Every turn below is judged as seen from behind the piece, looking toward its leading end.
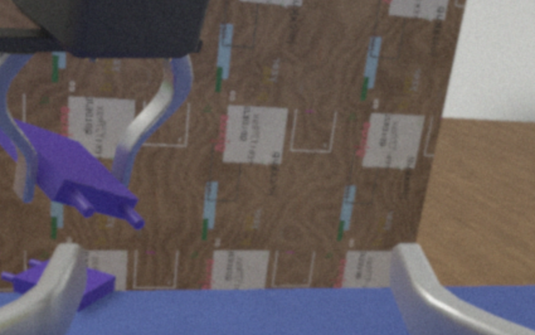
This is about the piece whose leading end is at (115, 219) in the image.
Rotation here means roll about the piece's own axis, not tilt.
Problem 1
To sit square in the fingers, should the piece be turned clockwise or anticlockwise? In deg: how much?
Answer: 22 degrees clockwise
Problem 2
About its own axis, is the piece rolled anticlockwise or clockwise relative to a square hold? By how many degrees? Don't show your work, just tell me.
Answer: 22 degrees anticlockwise
